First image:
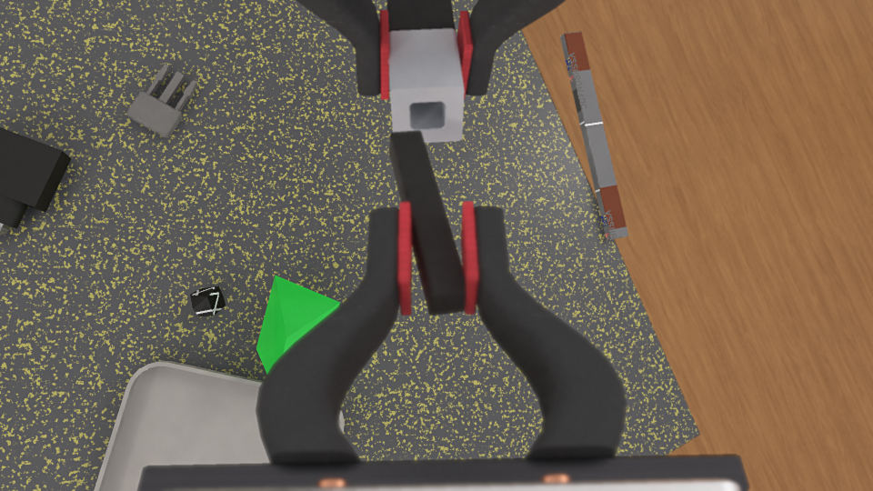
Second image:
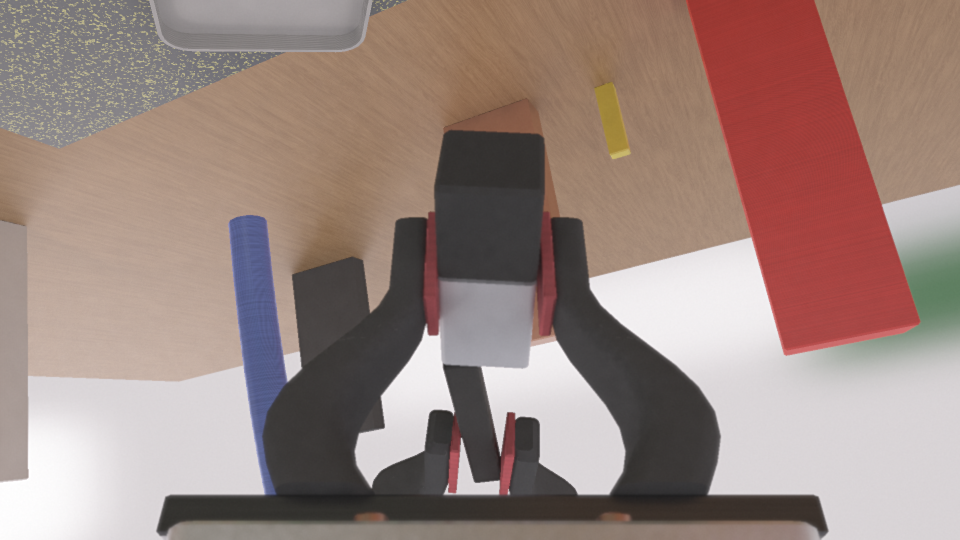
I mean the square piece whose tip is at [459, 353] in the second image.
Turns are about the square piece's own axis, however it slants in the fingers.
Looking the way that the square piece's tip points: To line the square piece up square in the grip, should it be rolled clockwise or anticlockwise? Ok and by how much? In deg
5.8° anticlockwise

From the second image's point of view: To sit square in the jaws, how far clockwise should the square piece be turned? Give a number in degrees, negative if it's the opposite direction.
5.8

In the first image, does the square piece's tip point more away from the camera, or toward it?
away

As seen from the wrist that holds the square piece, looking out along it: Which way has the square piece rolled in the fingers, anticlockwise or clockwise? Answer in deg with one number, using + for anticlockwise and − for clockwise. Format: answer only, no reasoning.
-5.8
